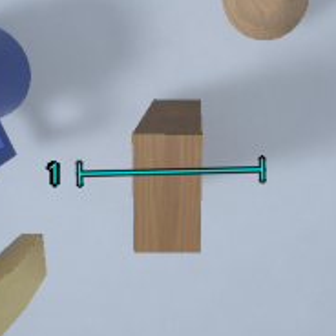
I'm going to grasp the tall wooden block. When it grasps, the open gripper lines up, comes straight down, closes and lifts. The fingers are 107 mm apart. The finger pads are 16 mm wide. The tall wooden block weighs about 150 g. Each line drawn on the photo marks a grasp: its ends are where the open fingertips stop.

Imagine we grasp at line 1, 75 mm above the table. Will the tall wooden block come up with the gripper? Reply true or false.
true
